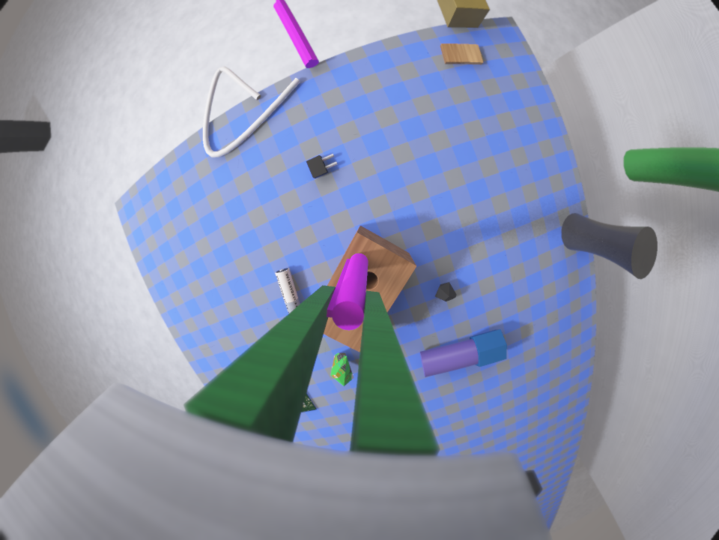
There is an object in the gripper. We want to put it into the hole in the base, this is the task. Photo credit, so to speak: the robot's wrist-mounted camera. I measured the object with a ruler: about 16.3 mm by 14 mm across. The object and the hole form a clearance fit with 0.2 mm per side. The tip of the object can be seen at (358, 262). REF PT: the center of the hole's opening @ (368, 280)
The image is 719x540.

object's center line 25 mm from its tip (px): (357, 271)
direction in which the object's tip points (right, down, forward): [0.05, -0.27, 0.96]
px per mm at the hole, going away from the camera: 1.2
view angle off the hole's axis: 18°

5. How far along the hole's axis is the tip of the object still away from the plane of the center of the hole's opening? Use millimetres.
Hard to tell at this size: probably 0 to 17 mm. A closer look would help.
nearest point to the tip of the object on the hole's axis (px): (368, 281)
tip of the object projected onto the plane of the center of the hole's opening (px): (359, 261)

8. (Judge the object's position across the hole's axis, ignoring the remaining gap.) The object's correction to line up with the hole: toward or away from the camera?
Away

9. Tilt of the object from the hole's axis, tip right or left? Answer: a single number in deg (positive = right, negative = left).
0

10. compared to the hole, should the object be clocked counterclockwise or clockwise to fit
clockwise

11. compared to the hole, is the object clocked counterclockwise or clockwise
counterclockwise
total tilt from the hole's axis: 0°
